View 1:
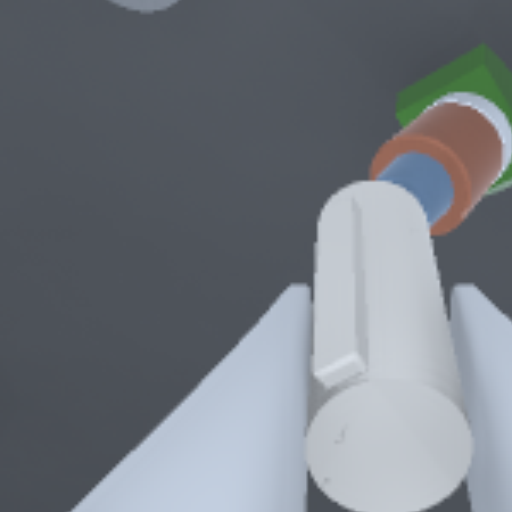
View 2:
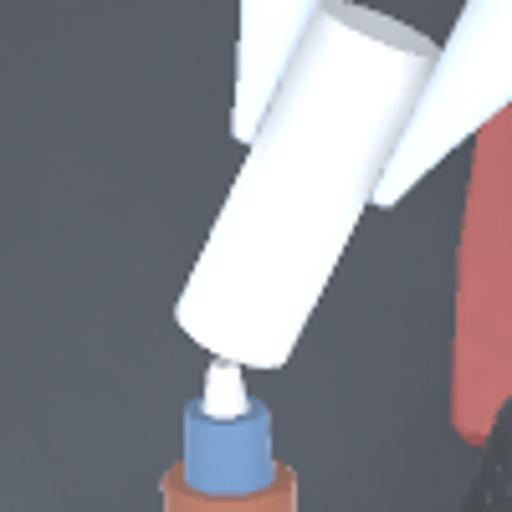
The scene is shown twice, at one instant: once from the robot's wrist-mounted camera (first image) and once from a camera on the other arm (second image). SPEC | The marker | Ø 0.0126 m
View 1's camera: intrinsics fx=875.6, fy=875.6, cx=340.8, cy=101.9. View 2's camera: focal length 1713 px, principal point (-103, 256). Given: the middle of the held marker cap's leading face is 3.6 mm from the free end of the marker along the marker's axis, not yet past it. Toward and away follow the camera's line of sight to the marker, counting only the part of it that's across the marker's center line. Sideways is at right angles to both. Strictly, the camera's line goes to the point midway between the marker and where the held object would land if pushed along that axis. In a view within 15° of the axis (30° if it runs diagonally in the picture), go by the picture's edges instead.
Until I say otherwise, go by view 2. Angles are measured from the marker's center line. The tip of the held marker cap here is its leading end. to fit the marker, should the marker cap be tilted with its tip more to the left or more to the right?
right
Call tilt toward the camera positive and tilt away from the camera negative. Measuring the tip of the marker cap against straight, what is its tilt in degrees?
-6.0°
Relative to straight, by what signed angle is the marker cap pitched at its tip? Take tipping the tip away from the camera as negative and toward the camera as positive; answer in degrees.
-6.0°
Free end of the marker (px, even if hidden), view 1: (377, 228)
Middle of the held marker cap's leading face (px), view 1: (372, 230)
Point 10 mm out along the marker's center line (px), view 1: (349, 256)
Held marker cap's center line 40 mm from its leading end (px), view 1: (385, 404)
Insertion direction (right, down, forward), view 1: [0.44, -0.28, 0.85]
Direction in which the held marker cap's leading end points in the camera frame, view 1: [0.00, -0.32, 0.95]
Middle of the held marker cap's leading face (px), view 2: (230, 334)
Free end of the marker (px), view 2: (223, 362)
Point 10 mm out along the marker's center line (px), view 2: (220, 294)
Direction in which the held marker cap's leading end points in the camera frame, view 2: [-0.32, 0.85, 0.42]
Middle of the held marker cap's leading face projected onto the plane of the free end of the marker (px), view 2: (231, 359)
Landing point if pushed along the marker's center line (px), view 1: (382, 220)
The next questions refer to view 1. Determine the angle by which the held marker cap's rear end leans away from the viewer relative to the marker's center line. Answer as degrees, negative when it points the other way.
-16.9
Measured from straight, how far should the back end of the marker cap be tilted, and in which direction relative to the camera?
16.9°, away from the camera
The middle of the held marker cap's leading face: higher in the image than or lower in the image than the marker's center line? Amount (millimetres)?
Higher, 0.3 mm
